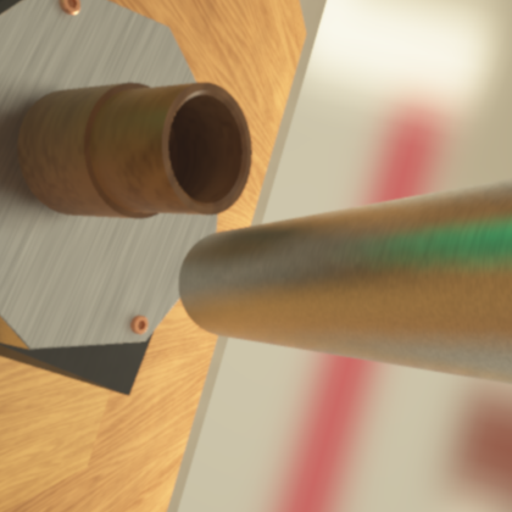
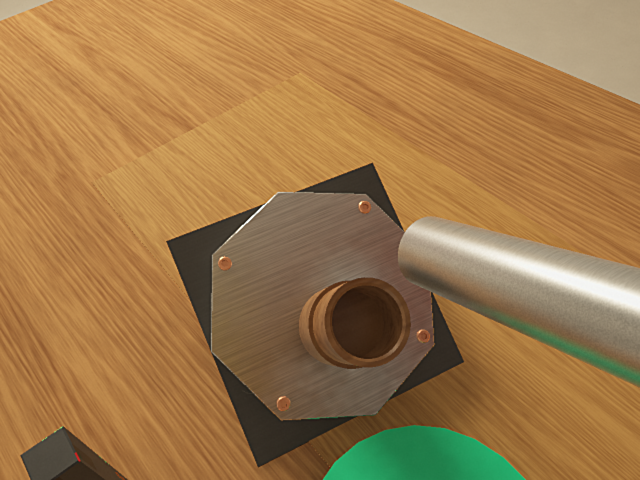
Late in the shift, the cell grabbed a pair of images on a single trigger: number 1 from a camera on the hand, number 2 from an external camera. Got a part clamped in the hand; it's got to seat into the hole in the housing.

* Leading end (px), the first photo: (229, 283)
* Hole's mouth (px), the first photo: (210, 149)
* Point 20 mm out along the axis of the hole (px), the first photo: (267, 148)
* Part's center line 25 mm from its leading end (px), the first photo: (268, 283)
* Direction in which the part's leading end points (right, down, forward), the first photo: [-0.49, 0.02, 0.87]
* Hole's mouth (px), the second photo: (368, 321)
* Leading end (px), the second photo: (427, 251)
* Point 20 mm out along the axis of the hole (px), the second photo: (382, 319)
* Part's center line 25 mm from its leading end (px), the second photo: (468, 265)
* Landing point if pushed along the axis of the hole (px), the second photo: (420, 254)
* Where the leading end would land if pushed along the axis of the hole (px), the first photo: (206, 281)
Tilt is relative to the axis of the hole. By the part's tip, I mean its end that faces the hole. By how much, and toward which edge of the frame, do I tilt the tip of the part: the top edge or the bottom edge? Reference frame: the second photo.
25° toward the bottom edge
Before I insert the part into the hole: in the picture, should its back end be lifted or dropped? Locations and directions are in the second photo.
Lifted
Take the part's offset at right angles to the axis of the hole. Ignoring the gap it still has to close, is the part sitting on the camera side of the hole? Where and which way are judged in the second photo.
No
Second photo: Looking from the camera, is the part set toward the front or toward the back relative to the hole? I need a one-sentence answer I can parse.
It is set toward the back.
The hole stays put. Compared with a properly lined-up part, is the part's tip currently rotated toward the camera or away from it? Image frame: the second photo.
The tip is rotated 10° toward the camera.
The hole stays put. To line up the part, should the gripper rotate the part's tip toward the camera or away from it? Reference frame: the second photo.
Rotate the tip 10° away from the camera.
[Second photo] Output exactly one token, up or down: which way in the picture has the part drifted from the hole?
up
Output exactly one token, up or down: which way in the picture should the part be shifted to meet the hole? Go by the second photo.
down
